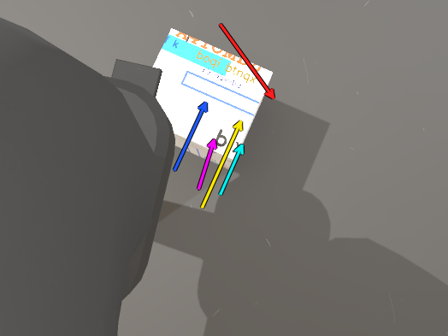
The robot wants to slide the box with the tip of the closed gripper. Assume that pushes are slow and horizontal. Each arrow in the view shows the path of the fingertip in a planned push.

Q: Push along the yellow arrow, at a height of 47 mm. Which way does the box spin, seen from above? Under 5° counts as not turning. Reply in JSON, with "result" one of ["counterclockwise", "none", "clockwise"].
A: {"result": "counterclockwise"}
